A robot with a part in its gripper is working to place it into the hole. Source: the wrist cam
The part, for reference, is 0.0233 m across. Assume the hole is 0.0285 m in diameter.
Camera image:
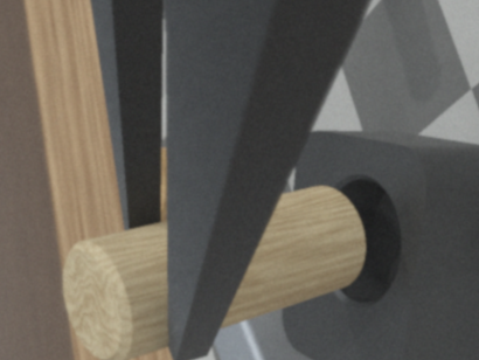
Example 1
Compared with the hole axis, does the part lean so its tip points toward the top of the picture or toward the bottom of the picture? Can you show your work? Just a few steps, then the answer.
Tip at (331, 236)
50 mm back along its center line: (145, 289)
If it were straight, that would be at (124, 248)
The difference has a component of 41.7 px toward the bottom of the picture
At about 5.21 px/mm, that's 41.7 / 5.21 = 8.0 mm
Its tail end leans asin(8.0 / 50) = 9° that way, so its tip points toward the top of the picture
Answer: up
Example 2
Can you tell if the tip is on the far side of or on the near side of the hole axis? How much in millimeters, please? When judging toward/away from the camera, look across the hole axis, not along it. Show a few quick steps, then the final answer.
Tip at (331, 236), hole at (356, 241)
Gap along the axis ≈ 8.5 mm
Pushed straight in, it lands at (360, 235)
Its miss has a component of 4.4 px to the near side
Scale that way ≈ 2.75 px/mm
Offset = 4.4 / 2.75 = 1.6 mm
Answer: near side, 1.6 mm
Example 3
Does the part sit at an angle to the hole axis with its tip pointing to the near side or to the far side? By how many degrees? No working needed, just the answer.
far side, 7 degrees
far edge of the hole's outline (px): (320, 243)
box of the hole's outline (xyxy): [320, 179, 397, 302]
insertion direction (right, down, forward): [0.87, -0.11, 0.48]
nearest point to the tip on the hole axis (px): (327, 243)
